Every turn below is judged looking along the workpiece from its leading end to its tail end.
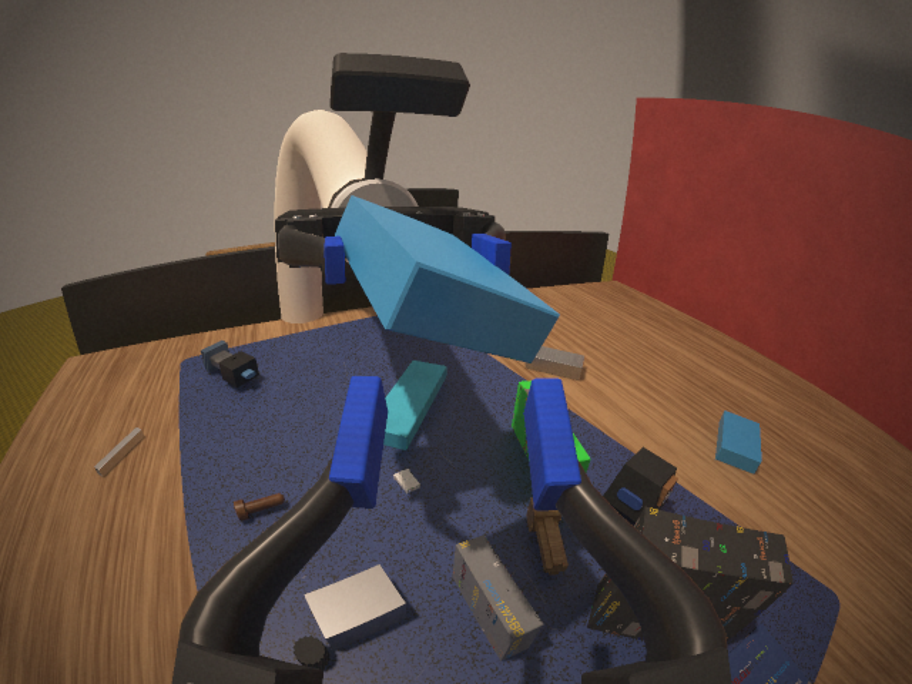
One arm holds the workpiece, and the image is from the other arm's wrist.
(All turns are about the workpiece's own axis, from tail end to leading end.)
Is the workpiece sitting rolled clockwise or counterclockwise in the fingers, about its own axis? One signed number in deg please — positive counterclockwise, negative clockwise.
-23
